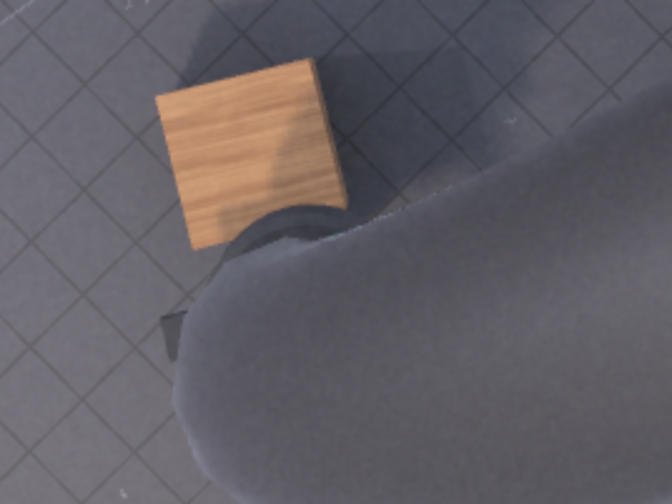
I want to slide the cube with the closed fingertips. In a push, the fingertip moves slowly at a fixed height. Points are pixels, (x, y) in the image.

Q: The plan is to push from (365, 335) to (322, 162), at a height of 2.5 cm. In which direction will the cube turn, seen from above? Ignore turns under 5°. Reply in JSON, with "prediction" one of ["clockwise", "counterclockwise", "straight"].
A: {"prediction": "counterclockwise"}
